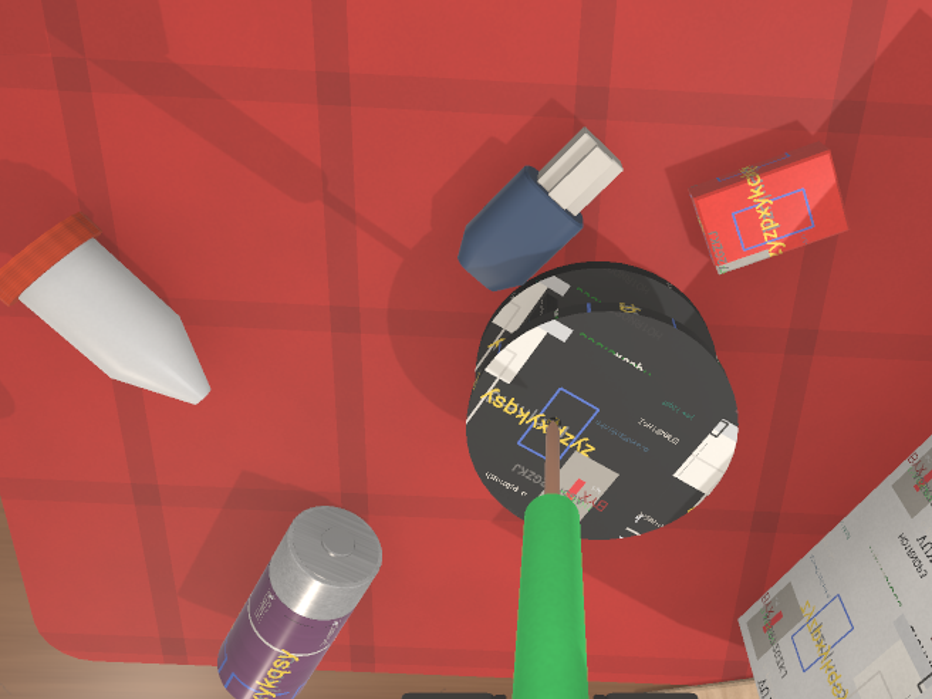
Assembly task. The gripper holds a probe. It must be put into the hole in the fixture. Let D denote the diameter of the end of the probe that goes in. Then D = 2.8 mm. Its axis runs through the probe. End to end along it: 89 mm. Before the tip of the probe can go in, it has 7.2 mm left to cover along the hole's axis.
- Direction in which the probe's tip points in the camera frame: [0.01, -0.26, 0.97]
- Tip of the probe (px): (552, 421)
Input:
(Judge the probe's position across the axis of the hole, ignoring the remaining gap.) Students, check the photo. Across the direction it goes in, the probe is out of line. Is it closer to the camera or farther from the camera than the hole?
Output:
Closer
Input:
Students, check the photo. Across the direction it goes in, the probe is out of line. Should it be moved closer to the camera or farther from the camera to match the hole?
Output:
Farther
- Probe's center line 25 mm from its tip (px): (552, 487)
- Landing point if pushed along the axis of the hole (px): (552, 402)
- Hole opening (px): (554, 423)
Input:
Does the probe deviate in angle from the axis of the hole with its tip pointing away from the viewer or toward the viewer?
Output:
Away
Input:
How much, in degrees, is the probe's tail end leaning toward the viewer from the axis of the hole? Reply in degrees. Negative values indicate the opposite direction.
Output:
7
